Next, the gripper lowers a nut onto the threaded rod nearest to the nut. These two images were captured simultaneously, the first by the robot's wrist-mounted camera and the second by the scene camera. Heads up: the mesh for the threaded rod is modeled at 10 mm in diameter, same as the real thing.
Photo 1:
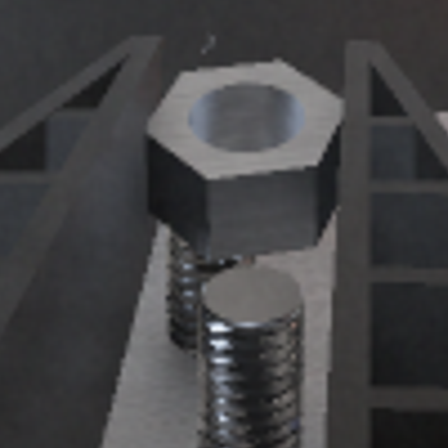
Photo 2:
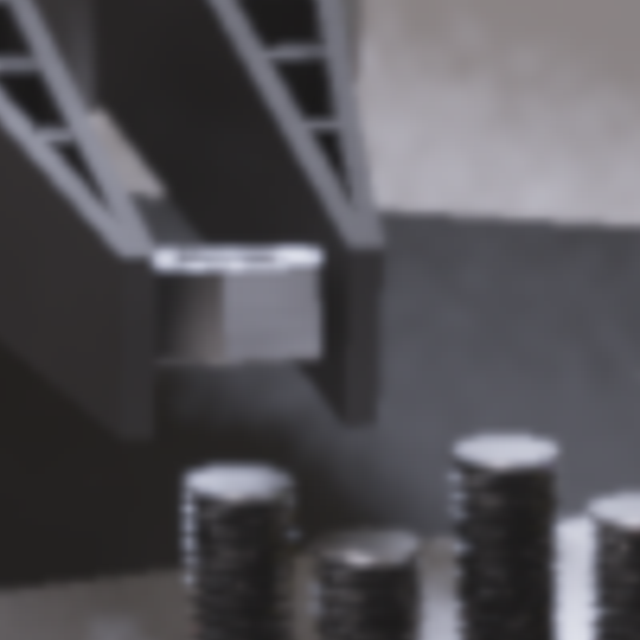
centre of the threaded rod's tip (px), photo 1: (251, 293)
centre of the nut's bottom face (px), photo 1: (247, 198)
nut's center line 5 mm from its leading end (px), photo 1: (247, 150)
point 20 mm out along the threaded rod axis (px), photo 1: (252, 91)
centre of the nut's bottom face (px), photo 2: (233, 353)
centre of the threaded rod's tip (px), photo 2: (239, 481)
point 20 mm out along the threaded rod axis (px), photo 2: (236, 261)
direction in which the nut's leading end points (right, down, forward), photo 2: [0.04, 1.00, -0.02]
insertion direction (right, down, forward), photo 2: [0.03, 0.99, 0.10]
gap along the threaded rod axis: 11 mm
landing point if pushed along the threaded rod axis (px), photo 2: (235, 473)
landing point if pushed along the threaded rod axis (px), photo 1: (247, 311)

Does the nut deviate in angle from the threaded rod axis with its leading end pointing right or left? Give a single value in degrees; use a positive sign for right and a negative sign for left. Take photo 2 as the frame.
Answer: 1

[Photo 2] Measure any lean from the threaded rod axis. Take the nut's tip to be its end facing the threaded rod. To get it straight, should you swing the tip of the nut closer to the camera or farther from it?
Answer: farther

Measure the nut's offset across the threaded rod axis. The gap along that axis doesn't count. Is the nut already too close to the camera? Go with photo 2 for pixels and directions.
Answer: No

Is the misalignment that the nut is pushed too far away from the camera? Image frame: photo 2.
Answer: Yes

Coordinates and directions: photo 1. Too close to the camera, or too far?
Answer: Too close.

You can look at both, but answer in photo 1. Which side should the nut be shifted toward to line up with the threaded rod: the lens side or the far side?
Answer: the far side
